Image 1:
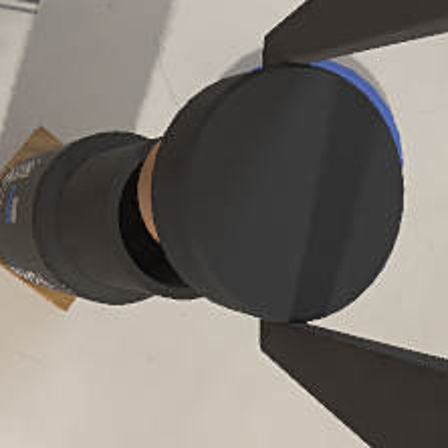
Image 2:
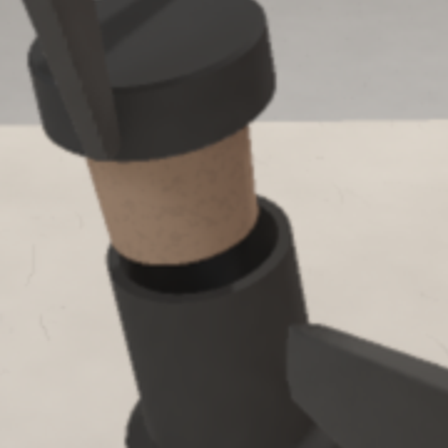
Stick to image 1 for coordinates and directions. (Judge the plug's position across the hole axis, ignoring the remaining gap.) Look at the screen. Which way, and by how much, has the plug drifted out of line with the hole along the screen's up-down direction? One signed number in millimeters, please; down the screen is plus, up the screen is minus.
-5.5 mm
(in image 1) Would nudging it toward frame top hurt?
Yes
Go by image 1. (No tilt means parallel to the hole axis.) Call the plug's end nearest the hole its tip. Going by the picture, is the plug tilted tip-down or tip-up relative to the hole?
tip-up
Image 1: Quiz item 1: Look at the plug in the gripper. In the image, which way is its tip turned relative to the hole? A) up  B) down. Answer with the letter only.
A
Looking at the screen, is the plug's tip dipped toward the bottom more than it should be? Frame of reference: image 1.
No
